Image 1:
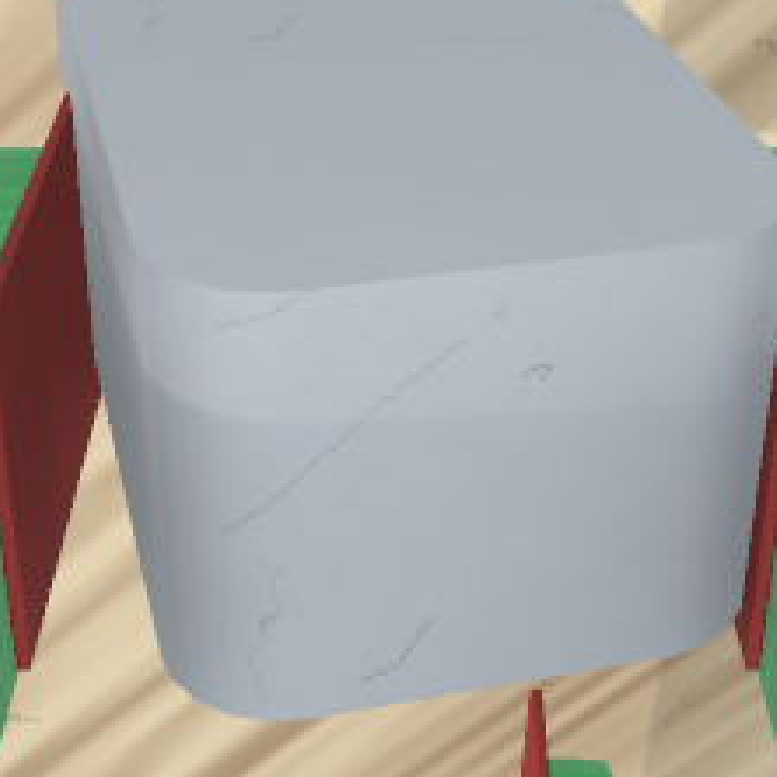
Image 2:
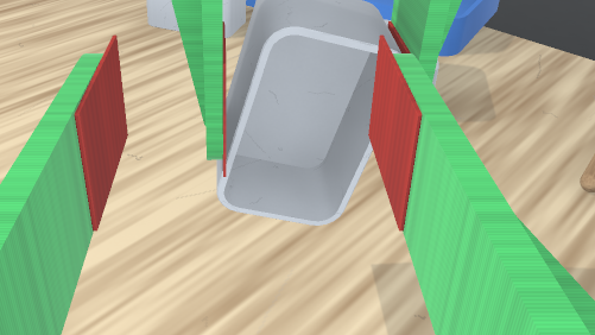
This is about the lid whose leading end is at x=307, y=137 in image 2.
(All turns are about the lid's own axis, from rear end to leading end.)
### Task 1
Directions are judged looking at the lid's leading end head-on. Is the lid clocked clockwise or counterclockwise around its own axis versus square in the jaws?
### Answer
clockwise
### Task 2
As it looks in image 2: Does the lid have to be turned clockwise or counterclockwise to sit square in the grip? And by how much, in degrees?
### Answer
14° counterclockwise
